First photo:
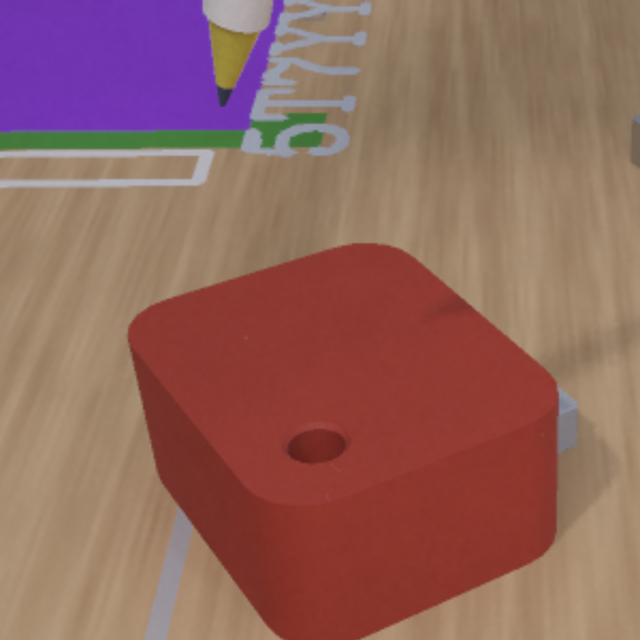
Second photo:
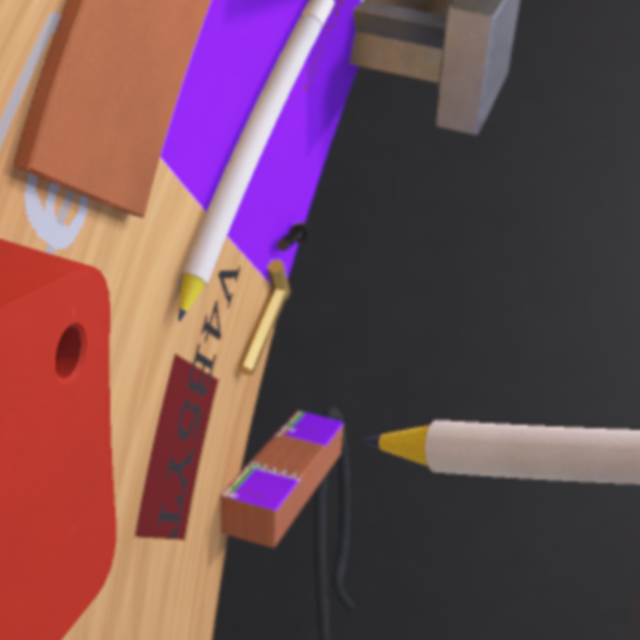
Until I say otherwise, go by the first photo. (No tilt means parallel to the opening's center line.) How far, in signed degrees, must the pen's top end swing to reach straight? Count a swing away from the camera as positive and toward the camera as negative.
+10°
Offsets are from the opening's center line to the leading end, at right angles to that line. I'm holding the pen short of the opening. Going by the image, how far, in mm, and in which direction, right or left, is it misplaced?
6.8 mm, left
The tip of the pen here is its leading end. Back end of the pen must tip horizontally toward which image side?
Left
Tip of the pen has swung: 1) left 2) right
1
